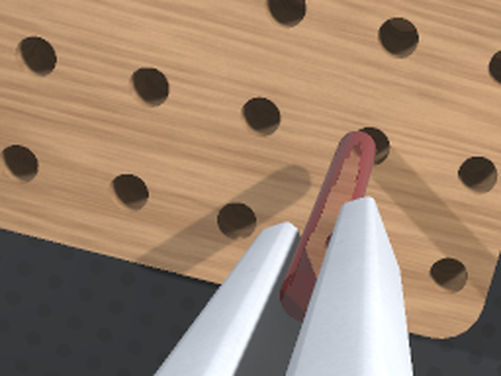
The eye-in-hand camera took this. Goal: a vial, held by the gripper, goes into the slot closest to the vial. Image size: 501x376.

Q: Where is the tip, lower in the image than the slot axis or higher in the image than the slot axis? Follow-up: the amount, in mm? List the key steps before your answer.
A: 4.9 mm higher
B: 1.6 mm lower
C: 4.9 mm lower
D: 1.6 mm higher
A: Tip at [357, 148], slot at [369, 146]
Gap along the axis ≈ 7.9 mm
Pushed straight in, it lands at [360, 139]
Its miss has a component of 7.1 px toward the top of the picture
Scale that way ≈ 4.49 px/mm
Offset = 7.1 / 4.49 = 1.6 mm
Answer: D
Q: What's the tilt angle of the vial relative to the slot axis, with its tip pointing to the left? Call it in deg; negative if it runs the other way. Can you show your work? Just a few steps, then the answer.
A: Tip at [357, 148]
50 mm back along its center line: [333, 219]
If it were straight, that would be at [333, 219]
The difference has a component of 0.0 px to the left
At about 5.87 px/mm, that's 0.0 / 5.87 = 0.0 mm
Its back end leans asin(0.0 / 50) = 0° that way
Answer: 0
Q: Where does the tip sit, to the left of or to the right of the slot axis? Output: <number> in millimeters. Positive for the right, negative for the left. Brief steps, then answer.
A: Tip at [357, 148], slot at [369, 146]
Gap along the axis ≈ 7.9 mm
Pushed straight in, it lands at [360, 139]
Its miss has a component of 9.3 px to the left
Scale that way ≈ 4.6 px/mm
Offset = 9.3 / 4.6 = 2.0 mm
Answer: -2.0
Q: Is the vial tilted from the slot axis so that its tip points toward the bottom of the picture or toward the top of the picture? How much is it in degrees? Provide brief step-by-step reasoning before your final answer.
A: Tip at [357, 148]
50 mm back along its center line: [333, 219]
If it were straight, that would be at [333, 219]
The difference has a component of 0.0 px toward the top of the picture
At about 5.61 px/mm, that's 0.0 / 5.61 = 0.0 mm
Its back end leans asin(0.0 / 50) = 0° that way
Answer: 0°
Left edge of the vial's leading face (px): [340, 148]
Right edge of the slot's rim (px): [390, 146]
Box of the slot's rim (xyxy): [349, 127, 389, 166]
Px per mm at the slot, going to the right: 4.6
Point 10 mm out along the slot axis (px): [366, 158]
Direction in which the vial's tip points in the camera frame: [0.00, -0.32, 0.95]
